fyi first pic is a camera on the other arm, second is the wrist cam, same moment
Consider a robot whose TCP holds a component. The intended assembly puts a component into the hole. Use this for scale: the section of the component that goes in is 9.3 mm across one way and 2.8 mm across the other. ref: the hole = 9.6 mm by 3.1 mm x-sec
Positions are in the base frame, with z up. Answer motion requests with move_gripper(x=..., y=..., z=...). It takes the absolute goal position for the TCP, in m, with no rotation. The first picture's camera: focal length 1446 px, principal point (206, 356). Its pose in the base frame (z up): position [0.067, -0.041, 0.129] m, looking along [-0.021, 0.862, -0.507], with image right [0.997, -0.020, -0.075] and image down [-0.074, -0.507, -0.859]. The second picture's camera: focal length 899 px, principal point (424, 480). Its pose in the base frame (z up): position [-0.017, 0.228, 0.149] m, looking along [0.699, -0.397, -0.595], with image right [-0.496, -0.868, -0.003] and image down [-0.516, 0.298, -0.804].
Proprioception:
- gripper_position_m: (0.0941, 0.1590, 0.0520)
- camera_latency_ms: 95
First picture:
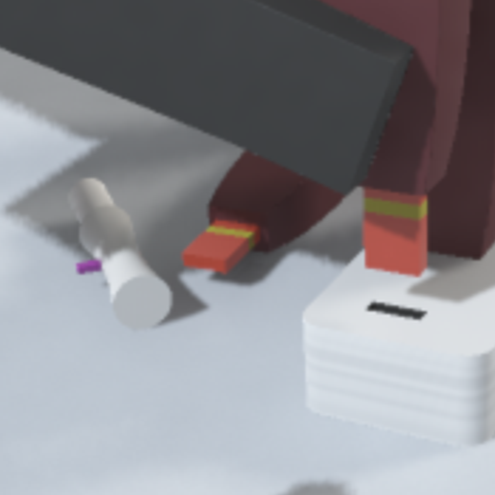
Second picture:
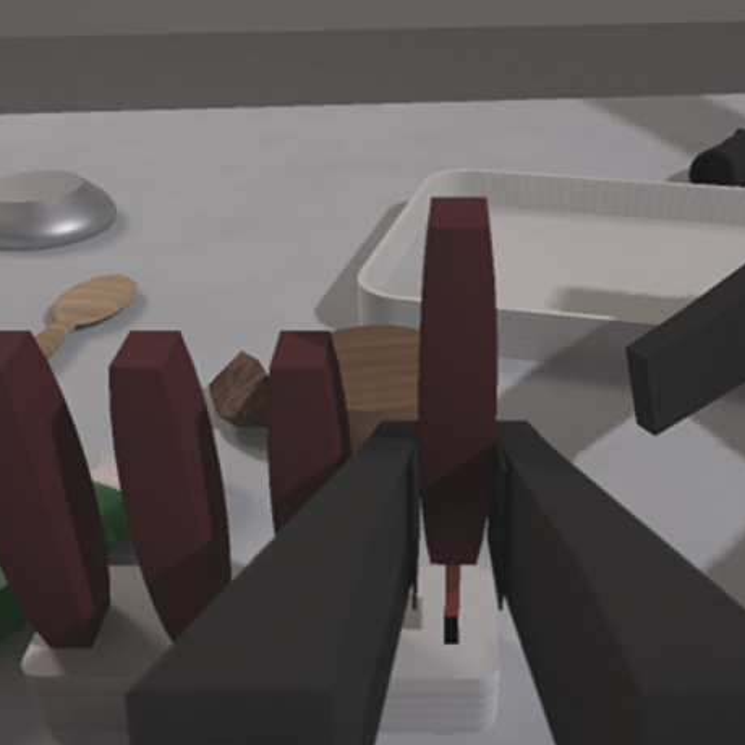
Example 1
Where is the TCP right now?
(0.0941, 0.1590, 0.0520)
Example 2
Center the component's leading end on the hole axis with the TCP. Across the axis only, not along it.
move_gripper(x=0.0941, y=0.1590, z=0.0520)
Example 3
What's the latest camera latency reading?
95 ms
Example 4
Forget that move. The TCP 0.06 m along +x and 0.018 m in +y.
move_gripper(x=0.1541, y=0.1770, z=0.0520)
